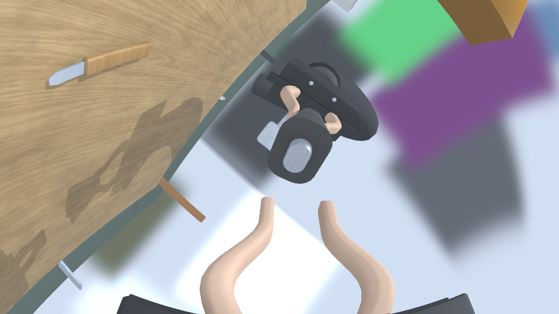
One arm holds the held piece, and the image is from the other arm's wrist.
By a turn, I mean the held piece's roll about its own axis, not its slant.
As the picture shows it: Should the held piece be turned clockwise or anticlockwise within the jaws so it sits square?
clockwise
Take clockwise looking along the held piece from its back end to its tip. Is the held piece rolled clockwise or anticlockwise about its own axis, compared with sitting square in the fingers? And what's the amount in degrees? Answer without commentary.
clockwise, 11°
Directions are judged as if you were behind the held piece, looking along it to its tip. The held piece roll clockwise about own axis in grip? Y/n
yes
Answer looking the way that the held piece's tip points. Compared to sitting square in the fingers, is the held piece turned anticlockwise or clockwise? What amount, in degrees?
clockwise, 11°
